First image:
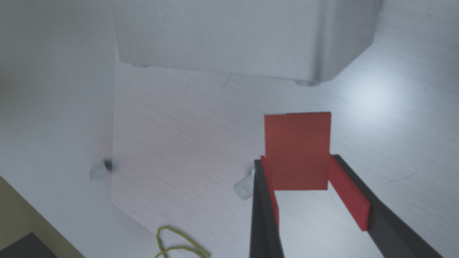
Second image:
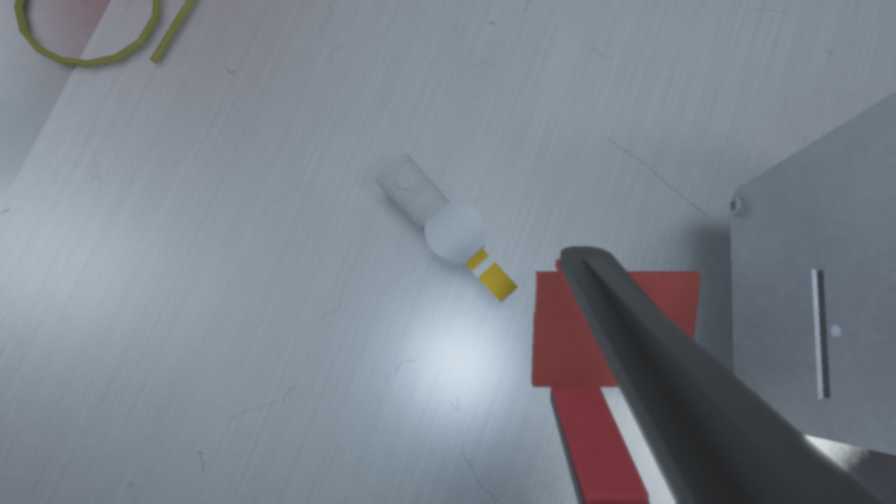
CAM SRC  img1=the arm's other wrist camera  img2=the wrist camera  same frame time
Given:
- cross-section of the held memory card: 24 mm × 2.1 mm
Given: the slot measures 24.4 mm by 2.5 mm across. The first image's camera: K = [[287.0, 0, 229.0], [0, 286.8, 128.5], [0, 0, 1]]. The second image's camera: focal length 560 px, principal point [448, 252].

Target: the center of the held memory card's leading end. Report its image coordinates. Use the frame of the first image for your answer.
[297, 113]
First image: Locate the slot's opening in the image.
[294, 52]
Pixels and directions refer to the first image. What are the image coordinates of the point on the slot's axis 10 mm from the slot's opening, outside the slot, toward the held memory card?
[292, 82]
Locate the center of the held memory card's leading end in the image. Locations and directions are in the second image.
[693, 329]
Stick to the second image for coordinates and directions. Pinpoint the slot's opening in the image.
[820, 332]
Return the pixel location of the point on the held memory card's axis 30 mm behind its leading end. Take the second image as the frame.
[543, 329]
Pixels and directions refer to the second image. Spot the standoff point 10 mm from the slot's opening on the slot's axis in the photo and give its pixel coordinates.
[767, 328]
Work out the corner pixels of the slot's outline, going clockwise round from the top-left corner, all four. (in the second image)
[813, 270], [821, 268], [828, 398], [820, 397]
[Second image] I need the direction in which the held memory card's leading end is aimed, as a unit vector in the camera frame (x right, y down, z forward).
[1.00, 0.00, 0.00]
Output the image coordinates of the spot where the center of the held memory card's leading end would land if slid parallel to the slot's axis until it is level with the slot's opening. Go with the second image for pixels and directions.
[805, 337]
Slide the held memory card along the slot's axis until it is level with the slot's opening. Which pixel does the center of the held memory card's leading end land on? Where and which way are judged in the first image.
[301, 50]
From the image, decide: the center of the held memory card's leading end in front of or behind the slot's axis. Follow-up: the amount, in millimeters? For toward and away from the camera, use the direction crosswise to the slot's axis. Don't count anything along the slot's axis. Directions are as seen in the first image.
behind, 4.3 mm
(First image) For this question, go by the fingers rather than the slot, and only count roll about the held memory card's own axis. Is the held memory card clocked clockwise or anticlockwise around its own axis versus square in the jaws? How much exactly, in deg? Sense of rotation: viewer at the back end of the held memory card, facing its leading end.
anticlockwise, 6 deg
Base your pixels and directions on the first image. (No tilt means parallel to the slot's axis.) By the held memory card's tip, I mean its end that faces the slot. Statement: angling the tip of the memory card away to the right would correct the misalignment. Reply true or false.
true
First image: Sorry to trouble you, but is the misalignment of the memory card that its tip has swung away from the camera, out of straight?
Yes
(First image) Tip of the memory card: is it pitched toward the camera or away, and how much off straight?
Away, 2°
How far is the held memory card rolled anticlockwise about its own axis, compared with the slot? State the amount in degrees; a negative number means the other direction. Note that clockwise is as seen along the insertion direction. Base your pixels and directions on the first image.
-24
